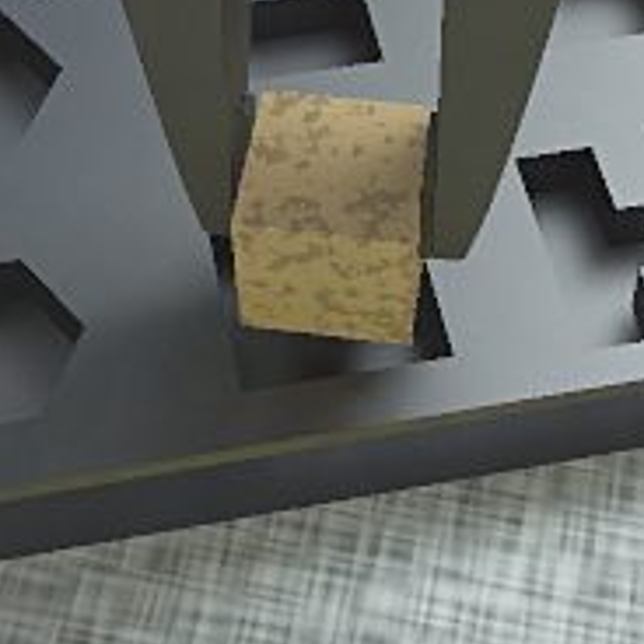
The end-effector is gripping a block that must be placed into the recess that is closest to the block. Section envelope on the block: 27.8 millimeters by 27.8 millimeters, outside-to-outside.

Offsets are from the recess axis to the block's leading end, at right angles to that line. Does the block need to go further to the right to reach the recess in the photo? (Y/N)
N
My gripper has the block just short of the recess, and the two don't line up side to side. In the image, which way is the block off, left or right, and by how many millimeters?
Right, 2 mm
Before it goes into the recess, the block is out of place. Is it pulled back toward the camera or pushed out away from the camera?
Pushed out
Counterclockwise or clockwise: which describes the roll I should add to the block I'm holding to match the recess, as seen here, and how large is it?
Counterclockwise, 20°.
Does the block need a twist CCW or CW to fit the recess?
It needs a 20° twist CCW.
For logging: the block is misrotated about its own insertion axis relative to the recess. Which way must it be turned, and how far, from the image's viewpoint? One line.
counterclockwise 20 degrees
